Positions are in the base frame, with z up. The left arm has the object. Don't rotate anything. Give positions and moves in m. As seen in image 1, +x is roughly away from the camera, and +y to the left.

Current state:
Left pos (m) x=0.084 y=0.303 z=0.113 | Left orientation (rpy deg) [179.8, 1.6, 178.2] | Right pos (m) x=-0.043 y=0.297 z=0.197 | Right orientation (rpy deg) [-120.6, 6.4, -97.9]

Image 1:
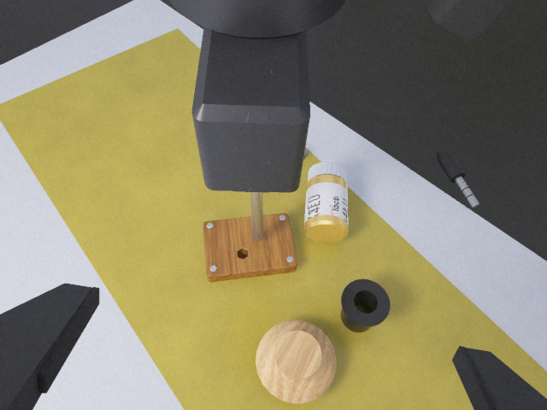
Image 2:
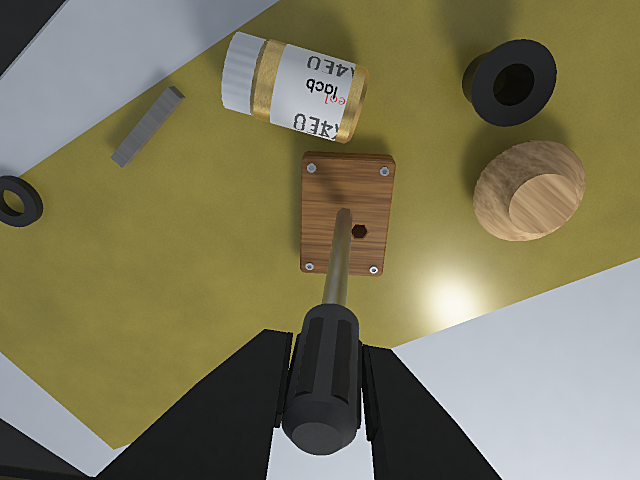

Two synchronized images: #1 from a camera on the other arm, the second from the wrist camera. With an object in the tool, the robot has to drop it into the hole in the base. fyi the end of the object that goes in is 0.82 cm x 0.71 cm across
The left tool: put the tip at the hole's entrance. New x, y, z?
x=0.074 y=0.314 z=0.106
